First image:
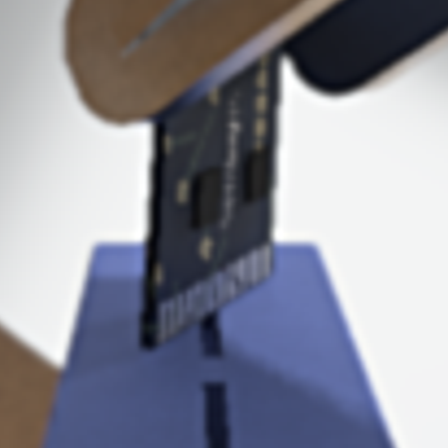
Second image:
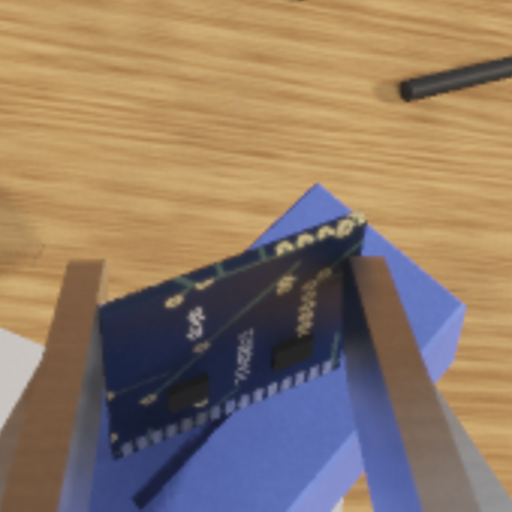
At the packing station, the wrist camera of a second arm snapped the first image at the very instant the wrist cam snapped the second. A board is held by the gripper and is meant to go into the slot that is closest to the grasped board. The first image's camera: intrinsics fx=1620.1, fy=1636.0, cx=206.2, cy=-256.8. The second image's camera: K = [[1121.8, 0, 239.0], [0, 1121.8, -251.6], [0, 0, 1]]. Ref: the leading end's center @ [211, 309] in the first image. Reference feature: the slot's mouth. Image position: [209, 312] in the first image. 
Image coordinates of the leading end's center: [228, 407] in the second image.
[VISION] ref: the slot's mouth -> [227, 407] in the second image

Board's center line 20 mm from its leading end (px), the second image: [232, 337]
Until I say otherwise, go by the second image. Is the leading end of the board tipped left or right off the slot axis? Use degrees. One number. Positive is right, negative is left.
-1
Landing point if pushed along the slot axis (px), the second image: [228, 408]
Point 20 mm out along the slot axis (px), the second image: [228, 328]
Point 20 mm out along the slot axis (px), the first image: [209, 115]
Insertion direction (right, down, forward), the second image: [-0.01, 0.82, 0.57]
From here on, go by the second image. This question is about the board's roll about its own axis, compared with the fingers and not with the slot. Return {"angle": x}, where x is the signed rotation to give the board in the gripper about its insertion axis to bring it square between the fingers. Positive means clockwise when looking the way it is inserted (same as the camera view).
{"angle": 20}
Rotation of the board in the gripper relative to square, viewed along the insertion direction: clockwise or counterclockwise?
Counterclockwise
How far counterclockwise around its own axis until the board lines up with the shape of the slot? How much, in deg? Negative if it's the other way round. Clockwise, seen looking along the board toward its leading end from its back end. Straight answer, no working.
+24
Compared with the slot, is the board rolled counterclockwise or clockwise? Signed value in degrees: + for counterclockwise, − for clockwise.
-24
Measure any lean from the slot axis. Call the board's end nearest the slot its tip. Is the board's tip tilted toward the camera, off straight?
No.
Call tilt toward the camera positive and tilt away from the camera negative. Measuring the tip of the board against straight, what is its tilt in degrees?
-3°
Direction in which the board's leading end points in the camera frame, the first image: [-0.06, 1.00, -0.06]
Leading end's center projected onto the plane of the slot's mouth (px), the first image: [211, 312]
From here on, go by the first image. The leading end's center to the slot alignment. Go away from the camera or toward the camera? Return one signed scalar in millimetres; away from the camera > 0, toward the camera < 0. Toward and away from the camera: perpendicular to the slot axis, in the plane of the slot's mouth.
0.0
